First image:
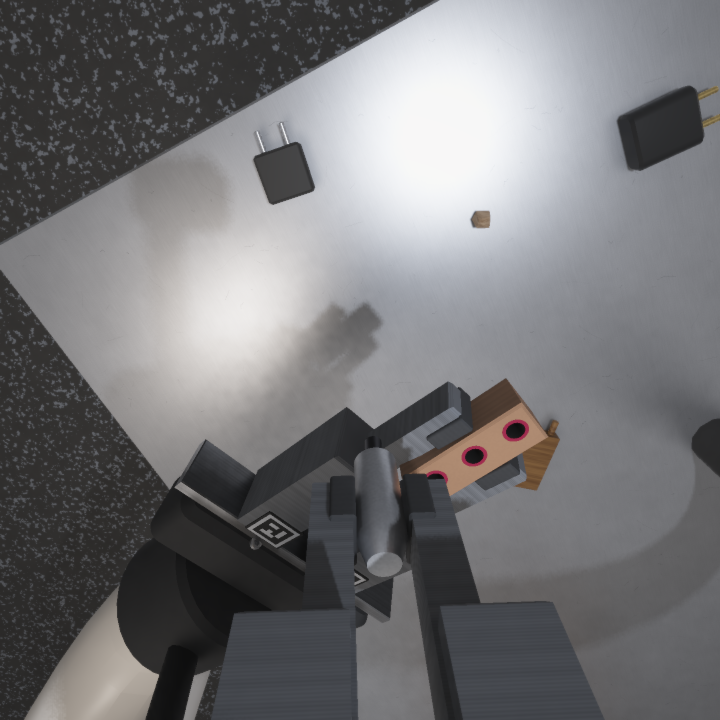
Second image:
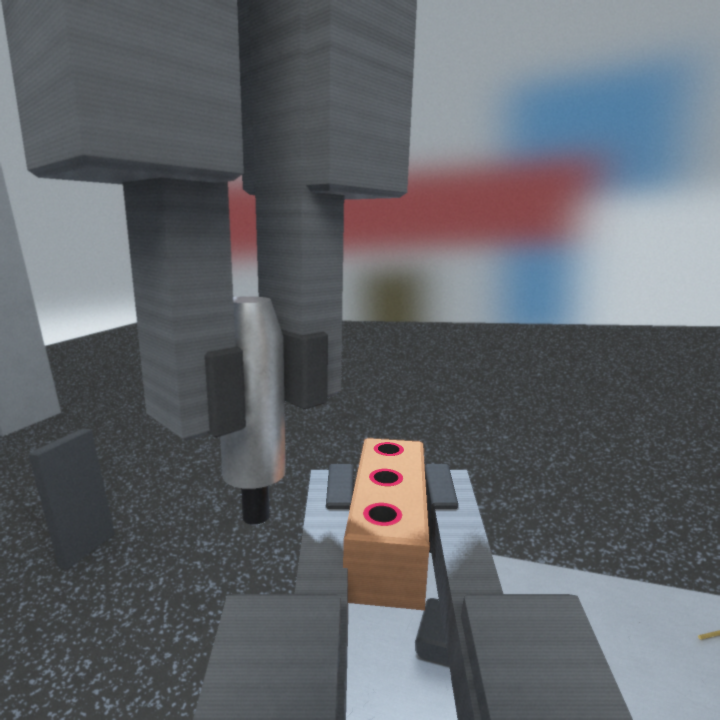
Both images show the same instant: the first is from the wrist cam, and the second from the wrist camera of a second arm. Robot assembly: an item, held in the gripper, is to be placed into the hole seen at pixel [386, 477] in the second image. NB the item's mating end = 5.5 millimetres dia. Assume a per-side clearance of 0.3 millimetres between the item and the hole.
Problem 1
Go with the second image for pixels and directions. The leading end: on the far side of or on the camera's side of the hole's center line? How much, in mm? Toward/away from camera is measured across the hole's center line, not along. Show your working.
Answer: The second image: leading end at (256, 519), hole at (386, 477)
The first image: leading end at (372, 441), hole at (474, 456)
Let g be the gap along the axis, d the offset away from the second image's camera, and s the offset to the right in the second image
s ≈ -28.9 mm
In the second image it looks -10.0 mm out along the axis: 0.87 g + 0.49 d + 0.07 s = -10.0
In the first image it looks -27.6 mm across the axis (right is positive): 0.9 d + 0.44 s = -27.6
Solving: g = 0.1 mm, d = -16.5 mm
Answer: camera's side, 16.5 mm
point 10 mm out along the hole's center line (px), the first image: (482, 477)
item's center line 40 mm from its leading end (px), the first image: (382, 544)
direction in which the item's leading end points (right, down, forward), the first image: [-0.03, -0.45, 0.89]
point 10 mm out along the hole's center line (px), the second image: (387, 439)
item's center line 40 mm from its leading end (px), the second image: (249, 329)
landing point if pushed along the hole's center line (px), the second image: (256, 520)
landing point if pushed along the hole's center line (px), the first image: (372, 441)
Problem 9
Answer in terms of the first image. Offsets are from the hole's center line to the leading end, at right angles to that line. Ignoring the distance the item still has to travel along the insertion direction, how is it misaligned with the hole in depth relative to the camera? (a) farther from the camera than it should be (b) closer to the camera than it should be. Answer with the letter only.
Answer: b
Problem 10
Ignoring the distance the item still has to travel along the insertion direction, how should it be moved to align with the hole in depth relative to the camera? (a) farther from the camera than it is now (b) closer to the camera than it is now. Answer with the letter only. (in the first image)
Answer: a
